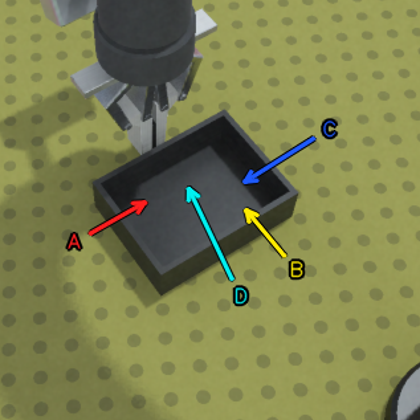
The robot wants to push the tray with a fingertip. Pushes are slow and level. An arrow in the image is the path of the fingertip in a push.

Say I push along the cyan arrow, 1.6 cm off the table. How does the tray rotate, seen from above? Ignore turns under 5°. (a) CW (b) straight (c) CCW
b
